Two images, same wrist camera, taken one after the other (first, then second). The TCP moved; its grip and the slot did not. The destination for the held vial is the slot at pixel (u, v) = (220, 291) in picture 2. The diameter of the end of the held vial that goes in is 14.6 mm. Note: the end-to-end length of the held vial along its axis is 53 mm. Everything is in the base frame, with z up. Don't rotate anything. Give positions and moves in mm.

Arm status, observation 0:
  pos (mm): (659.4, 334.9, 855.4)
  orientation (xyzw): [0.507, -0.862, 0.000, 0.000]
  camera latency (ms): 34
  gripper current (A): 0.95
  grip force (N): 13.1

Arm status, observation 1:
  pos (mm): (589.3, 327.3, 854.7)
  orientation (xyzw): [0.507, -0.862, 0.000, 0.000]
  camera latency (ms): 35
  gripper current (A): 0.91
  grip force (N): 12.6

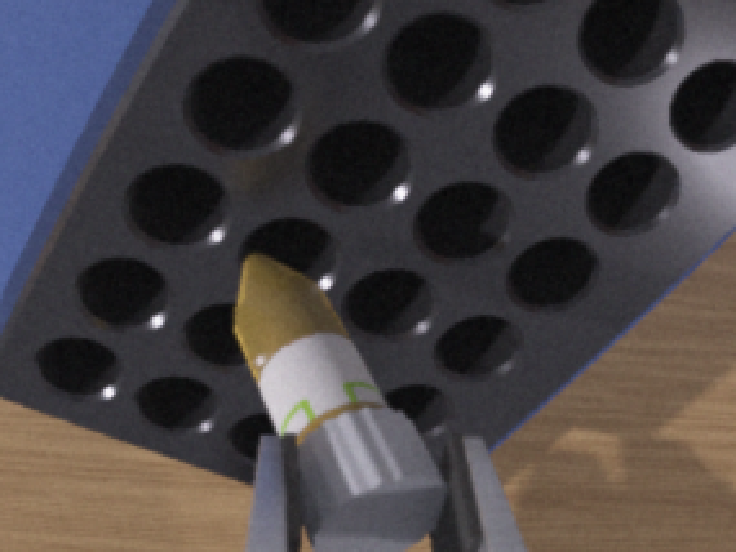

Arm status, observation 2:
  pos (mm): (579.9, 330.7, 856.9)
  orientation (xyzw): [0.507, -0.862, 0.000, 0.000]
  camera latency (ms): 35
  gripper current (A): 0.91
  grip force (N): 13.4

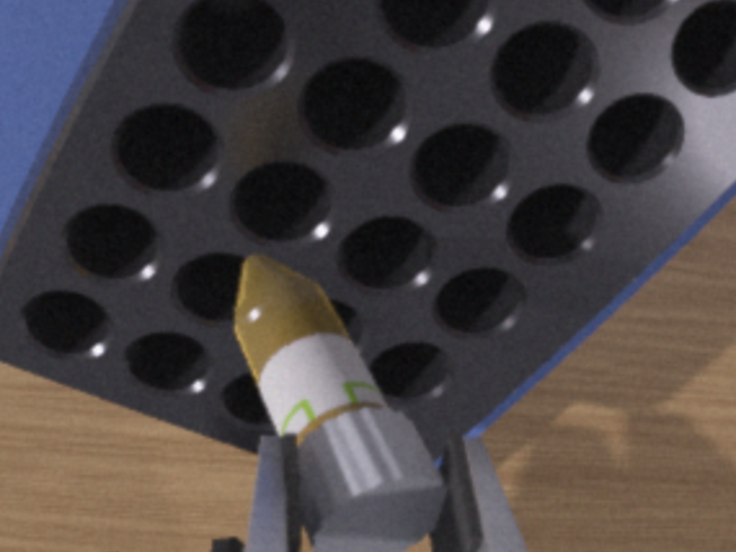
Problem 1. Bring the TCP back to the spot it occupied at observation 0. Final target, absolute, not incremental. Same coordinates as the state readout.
(659.4, 334.9, 855.4)
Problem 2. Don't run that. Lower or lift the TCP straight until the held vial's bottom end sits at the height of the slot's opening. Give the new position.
(579.9, 330.7, 845.0)
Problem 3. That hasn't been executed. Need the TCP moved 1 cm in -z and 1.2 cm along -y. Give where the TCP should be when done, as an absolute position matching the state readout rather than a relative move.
(579.9, 318.7, 846.9)
